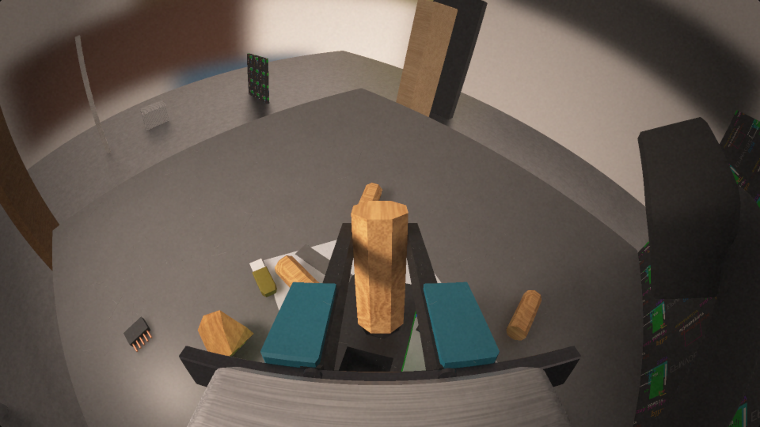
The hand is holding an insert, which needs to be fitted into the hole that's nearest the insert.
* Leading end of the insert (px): (380, 317)
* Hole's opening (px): (380, 317)
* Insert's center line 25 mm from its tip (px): (380, 290)
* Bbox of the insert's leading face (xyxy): [358, 304, 403, 333]
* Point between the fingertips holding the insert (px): (380, 234)
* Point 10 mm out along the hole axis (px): (380, 312)
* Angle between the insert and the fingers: 89°
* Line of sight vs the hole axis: 26°
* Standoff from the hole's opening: 24.1 mm
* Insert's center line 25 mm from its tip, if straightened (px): (380, 301)
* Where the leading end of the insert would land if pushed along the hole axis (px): (380, 330)
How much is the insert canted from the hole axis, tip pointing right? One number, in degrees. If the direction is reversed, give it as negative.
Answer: 0
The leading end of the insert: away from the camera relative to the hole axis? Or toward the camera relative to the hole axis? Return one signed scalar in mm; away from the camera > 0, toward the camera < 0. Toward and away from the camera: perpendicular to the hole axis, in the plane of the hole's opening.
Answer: -11.7
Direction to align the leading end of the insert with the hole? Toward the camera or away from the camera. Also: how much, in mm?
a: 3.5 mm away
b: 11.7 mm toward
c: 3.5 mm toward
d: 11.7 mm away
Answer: d
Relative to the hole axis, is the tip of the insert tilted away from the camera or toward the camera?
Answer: Toward
